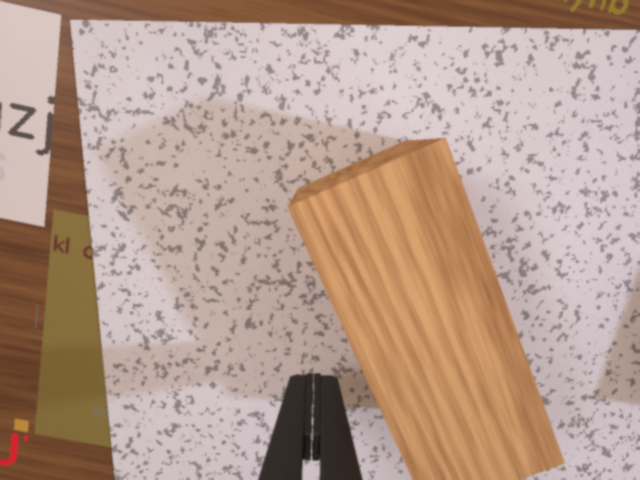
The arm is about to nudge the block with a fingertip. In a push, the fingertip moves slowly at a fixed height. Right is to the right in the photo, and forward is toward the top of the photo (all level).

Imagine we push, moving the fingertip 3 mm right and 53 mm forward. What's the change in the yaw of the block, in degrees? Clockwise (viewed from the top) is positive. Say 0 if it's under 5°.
16

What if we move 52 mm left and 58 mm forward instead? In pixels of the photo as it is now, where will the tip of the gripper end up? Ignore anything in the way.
[112, 179]

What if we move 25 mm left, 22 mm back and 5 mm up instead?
[226, 465]
